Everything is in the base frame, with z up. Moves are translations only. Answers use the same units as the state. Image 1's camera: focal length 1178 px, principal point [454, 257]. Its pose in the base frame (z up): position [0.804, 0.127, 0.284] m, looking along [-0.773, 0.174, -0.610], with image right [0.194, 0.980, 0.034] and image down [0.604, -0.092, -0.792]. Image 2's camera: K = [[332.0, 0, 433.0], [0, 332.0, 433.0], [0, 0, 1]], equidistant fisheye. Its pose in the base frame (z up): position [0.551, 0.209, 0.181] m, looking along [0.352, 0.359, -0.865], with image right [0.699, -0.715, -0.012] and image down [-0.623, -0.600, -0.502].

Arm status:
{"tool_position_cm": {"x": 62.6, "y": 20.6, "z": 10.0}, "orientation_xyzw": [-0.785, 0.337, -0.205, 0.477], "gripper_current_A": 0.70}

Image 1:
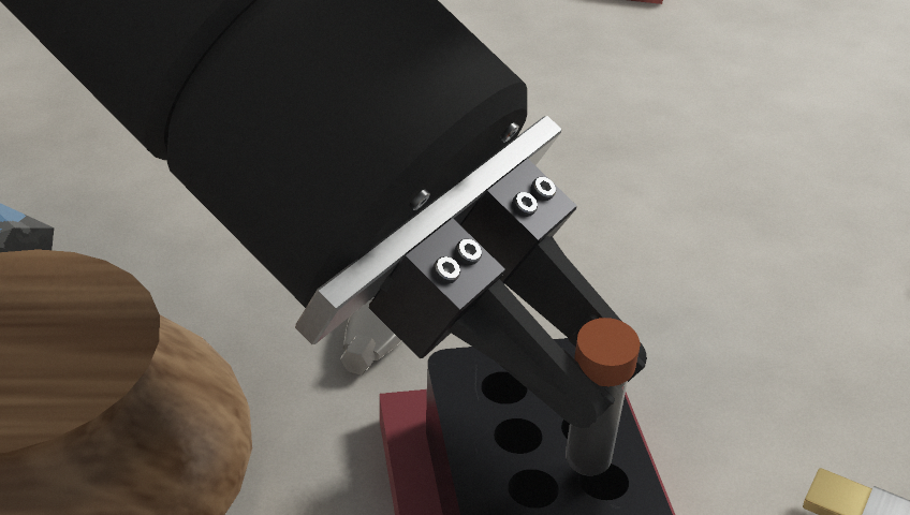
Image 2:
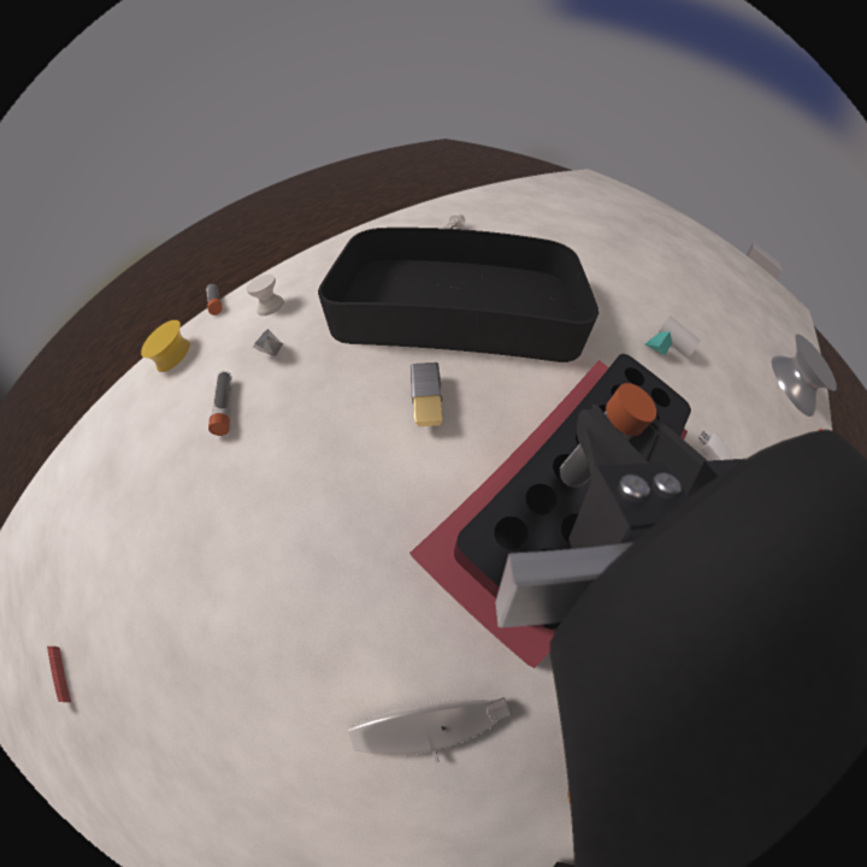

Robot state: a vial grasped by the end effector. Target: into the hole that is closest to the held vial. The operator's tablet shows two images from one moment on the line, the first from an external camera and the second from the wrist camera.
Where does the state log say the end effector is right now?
{"x": 62.6, "y": 20.6, "z": 10.0}
